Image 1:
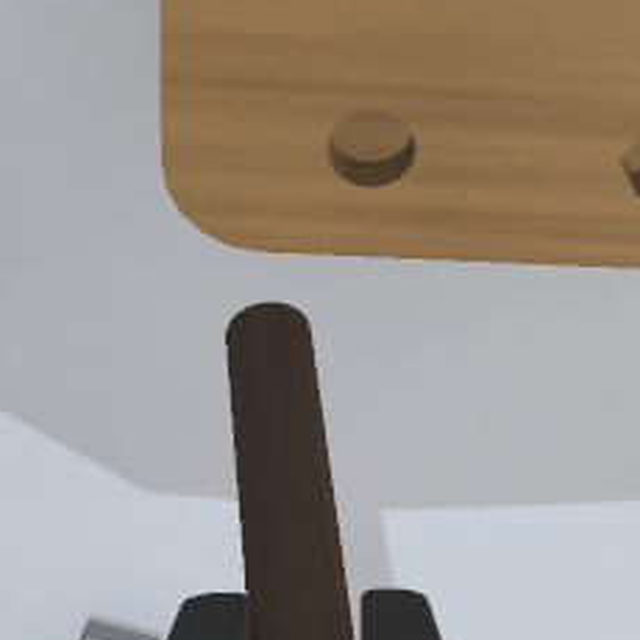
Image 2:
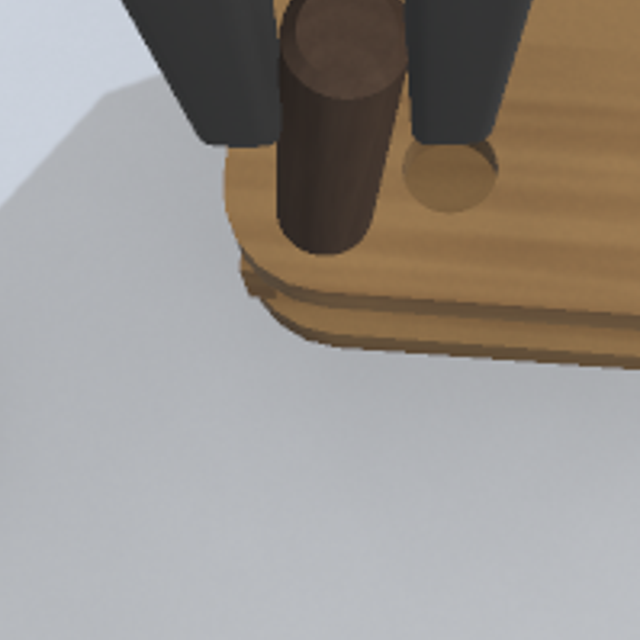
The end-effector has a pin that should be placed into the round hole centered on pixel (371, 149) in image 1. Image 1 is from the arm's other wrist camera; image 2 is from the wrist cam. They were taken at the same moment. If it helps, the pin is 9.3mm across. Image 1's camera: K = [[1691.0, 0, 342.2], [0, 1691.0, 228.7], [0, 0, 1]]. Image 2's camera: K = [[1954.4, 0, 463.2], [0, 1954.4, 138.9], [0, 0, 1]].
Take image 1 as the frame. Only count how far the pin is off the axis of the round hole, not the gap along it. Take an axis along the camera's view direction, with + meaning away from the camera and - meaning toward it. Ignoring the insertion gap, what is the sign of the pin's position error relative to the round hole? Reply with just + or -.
+

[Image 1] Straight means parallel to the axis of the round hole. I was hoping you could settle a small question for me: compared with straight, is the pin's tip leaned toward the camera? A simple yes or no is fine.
Yes

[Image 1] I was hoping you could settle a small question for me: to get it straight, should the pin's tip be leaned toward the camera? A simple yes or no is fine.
No

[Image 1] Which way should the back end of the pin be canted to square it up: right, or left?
It should be canted left.

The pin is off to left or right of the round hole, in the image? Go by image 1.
Left
